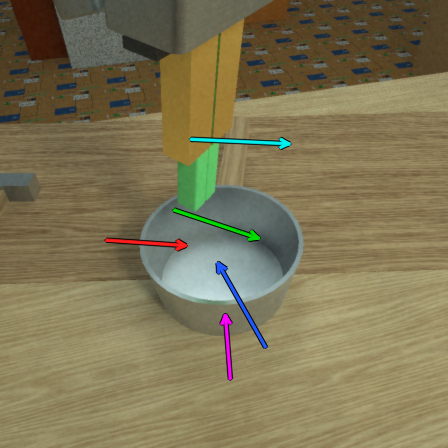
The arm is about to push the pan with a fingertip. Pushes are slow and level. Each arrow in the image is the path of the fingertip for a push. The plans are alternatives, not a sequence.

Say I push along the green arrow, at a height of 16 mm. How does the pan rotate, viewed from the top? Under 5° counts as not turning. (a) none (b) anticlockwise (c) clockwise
c

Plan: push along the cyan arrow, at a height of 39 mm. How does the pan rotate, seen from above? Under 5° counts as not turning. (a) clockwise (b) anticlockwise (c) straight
a
